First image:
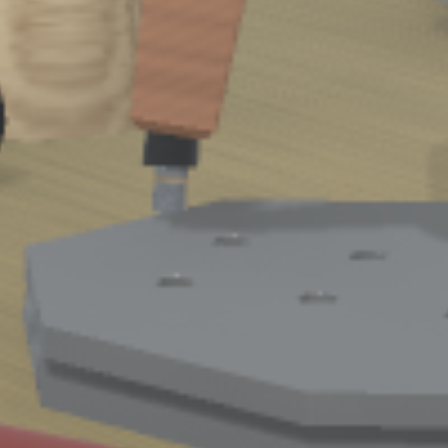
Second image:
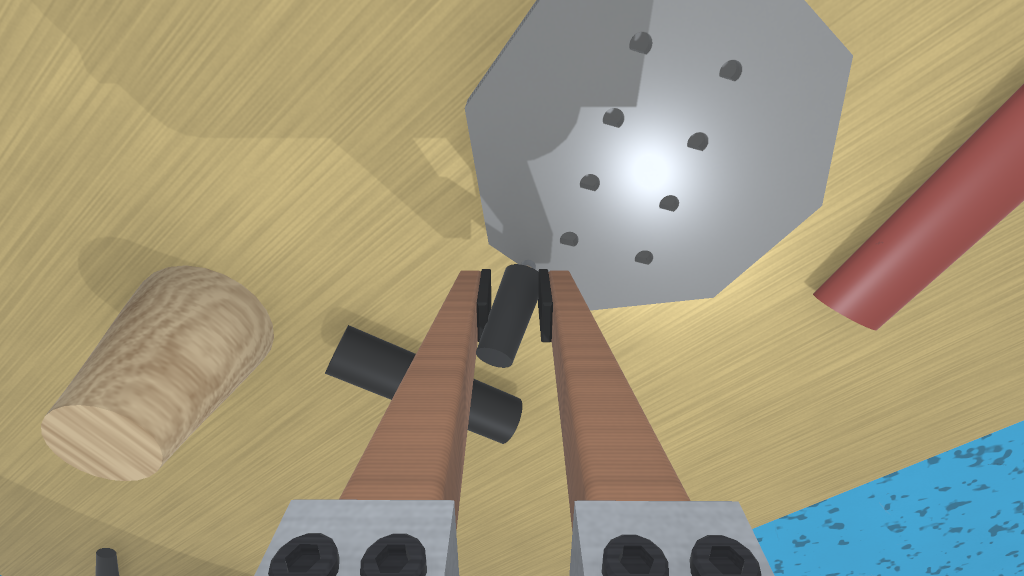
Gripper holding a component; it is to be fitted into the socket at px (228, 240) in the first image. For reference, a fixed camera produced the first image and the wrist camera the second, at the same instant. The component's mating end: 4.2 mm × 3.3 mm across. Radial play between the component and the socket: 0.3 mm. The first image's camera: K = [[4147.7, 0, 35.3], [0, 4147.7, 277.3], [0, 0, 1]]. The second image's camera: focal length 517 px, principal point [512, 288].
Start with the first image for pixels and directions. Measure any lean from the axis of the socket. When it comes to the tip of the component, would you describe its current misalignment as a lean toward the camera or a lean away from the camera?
Toward
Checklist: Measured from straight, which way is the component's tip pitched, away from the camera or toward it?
The tip is pitched 11.1° toward the camera.
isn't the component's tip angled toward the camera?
yes
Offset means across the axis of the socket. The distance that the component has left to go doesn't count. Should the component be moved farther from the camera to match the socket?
No
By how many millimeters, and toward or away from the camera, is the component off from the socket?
10.5 mm away from the camera.
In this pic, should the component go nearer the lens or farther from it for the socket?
Nearer
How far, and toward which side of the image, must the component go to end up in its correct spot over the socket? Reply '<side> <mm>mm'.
right 7.2mm
